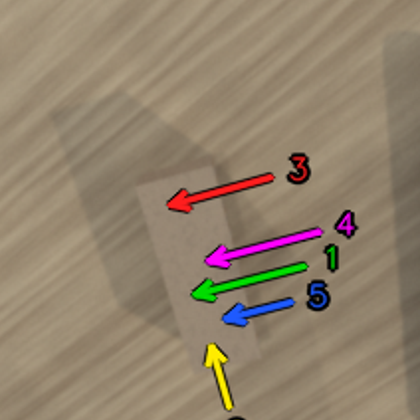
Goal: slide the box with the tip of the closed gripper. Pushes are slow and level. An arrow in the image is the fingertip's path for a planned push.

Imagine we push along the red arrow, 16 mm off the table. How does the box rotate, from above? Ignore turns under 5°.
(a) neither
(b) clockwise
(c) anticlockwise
c
